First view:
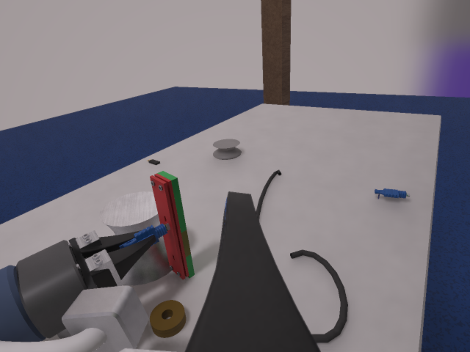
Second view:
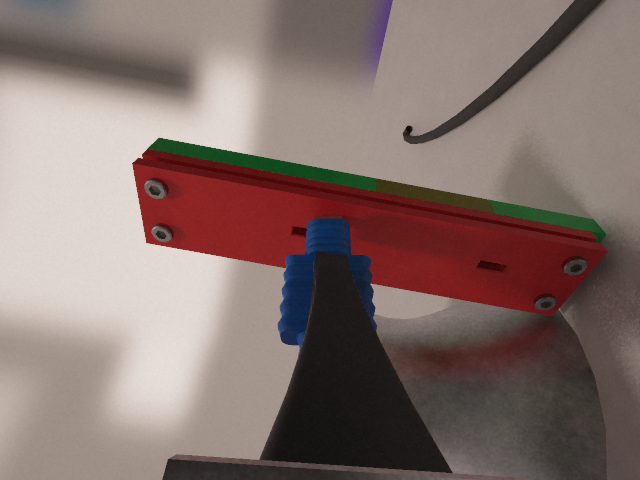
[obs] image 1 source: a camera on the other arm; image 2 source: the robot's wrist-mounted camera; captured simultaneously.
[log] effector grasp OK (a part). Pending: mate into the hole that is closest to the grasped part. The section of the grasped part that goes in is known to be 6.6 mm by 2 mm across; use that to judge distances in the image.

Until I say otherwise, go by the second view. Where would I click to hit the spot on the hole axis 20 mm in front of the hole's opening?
[295, 288]
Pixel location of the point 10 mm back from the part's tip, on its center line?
[328, 247]
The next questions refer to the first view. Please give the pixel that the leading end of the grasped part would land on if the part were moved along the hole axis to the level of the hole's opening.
[169, 225]
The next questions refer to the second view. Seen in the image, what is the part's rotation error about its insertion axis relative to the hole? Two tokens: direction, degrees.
anticlockwise 9
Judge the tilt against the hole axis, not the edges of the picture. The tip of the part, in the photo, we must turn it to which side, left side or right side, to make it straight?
right
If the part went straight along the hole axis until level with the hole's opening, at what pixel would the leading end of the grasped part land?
[328, 217]
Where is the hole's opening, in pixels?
[306, 233]
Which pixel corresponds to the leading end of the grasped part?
[328, 218]
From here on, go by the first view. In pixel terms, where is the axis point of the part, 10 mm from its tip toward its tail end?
[160, 230]
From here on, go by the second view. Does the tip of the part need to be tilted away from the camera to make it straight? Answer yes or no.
yes
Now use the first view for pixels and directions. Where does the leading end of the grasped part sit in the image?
[169, 225]
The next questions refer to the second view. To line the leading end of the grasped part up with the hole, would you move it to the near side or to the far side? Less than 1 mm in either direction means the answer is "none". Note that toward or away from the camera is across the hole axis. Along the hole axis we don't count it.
far side
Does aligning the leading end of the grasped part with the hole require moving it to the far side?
yes
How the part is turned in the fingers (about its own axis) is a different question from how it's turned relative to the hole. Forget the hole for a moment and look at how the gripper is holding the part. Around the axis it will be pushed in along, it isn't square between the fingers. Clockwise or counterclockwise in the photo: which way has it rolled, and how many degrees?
counterclockwise, 9 degrees
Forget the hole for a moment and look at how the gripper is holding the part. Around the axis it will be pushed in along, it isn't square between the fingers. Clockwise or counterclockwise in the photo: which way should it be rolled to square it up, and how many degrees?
clockwise, 9 degrees
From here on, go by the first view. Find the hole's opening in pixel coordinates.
[165, 219]
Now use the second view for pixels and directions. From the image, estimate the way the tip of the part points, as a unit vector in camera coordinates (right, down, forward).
[0.03, -0.72, 0.70]
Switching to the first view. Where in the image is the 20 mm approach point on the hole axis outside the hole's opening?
[147, 228]
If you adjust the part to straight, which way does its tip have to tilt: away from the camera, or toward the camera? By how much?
Away from the camera, 8 degrees
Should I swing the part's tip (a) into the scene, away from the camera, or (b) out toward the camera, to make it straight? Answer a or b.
a
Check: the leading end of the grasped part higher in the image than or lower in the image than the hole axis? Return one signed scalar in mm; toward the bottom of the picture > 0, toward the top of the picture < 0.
+7.6
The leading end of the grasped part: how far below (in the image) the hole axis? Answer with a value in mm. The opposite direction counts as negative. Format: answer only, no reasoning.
+7.6
